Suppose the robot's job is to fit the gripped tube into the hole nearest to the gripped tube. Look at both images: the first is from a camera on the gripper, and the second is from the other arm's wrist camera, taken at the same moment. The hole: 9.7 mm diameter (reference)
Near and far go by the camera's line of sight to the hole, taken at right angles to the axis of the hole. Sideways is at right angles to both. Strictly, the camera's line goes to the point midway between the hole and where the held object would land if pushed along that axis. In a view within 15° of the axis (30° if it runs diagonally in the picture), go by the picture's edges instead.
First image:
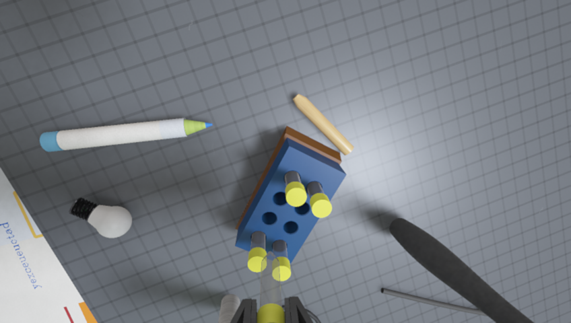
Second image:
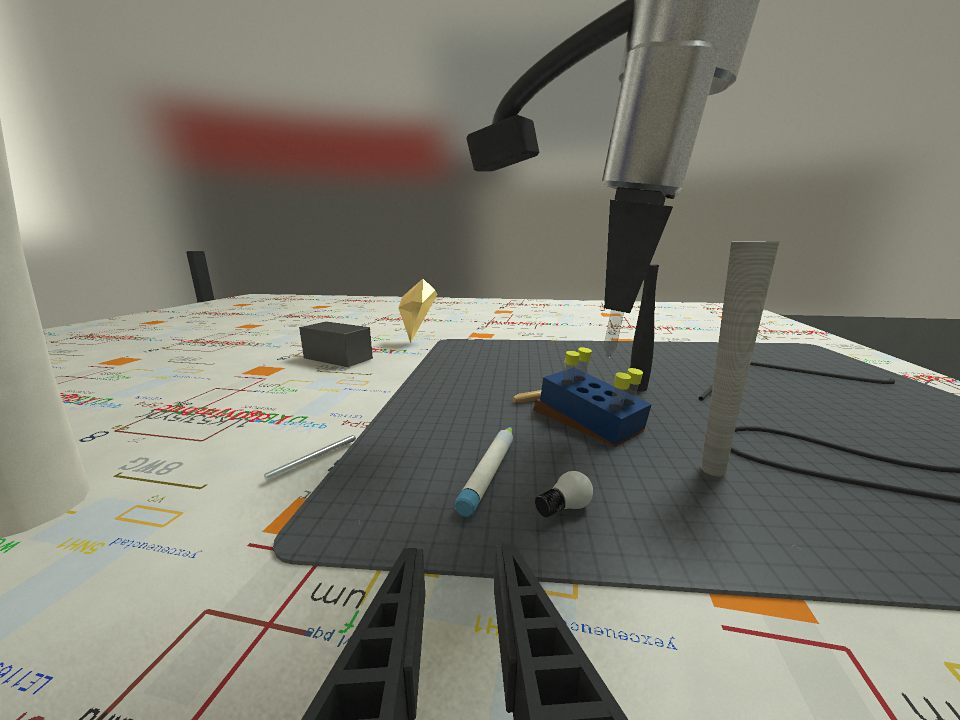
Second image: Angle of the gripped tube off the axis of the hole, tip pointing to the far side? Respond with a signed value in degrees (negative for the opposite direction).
0
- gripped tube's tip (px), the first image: [270, 253]
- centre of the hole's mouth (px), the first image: [269, 218]
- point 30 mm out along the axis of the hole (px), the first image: [269, 247]
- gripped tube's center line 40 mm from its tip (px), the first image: [270, 317]
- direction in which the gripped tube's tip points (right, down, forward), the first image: [-0.07, -0.33, 0.94]
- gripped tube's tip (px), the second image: [607, 356]
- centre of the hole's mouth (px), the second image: [598, 398]
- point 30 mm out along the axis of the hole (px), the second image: [606, 363]
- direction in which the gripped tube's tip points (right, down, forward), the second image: [-0.07, 0.92, 0.39]
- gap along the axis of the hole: 35.2 mm
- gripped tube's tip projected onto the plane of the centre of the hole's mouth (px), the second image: [598, 398]
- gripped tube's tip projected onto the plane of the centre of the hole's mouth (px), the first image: [269, 218]
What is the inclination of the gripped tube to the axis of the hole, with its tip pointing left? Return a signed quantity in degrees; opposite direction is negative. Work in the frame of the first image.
0
